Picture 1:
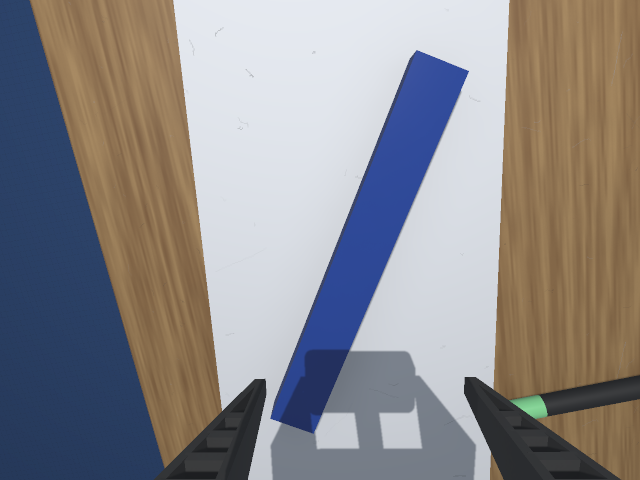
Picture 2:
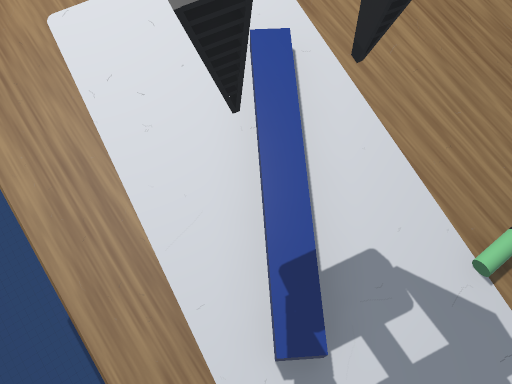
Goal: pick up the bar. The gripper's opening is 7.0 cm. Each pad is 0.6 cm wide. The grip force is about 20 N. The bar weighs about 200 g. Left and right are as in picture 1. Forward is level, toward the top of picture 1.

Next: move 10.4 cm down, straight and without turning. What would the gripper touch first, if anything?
Nothing

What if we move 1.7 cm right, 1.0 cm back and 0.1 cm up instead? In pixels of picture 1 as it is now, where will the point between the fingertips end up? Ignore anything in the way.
(412, 412)

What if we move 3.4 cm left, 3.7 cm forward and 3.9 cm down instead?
(280, 256)

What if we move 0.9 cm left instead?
(339, 384)

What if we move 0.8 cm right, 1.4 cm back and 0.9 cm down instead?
(382, 405)
